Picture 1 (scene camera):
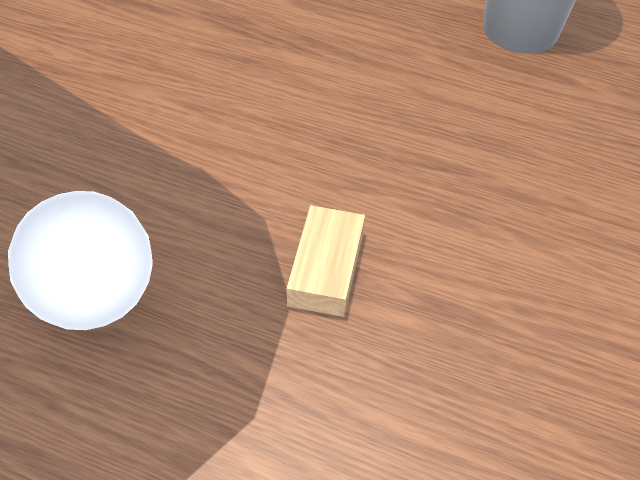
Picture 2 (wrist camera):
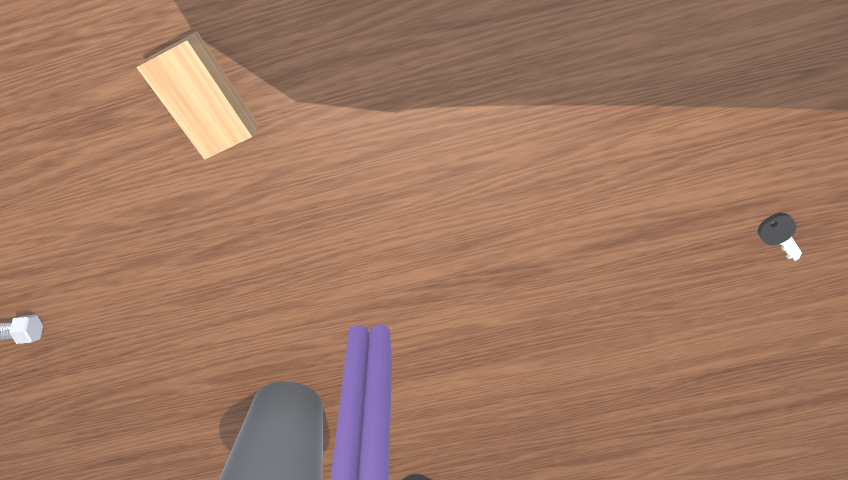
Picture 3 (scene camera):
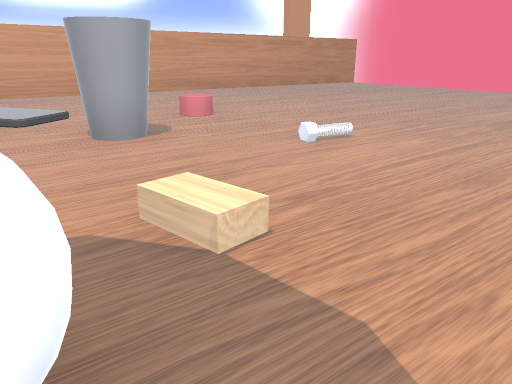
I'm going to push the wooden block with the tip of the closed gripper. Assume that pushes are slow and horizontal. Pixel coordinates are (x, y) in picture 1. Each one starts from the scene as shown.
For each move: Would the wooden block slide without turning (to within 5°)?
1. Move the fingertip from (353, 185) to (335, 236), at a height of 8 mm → Yes.
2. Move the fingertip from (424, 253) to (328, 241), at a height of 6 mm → No.
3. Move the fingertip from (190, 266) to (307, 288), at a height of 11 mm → No.
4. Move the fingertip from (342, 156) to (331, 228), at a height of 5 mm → Yes.
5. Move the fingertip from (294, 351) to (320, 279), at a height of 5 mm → Yes.
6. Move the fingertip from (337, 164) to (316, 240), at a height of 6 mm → No.
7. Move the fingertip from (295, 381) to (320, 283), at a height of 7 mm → Yes.
